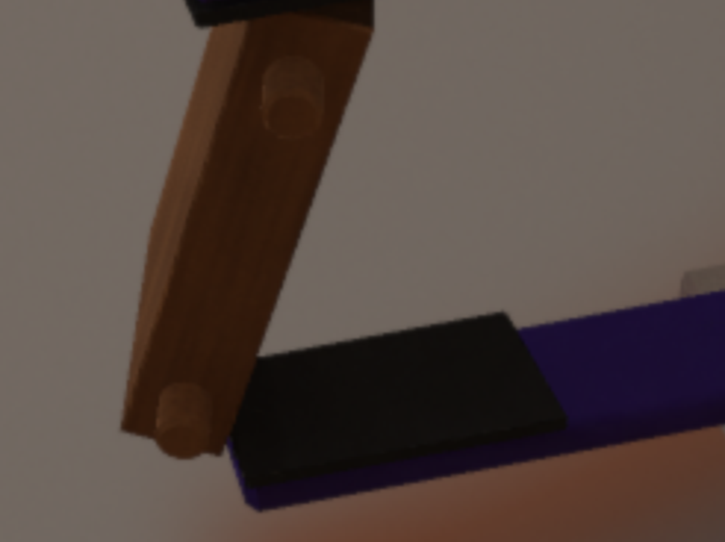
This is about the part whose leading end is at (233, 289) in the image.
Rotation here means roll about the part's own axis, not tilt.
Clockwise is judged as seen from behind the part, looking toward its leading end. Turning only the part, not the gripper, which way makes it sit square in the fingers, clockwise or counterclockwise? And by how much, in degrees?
Clockwise, 20°
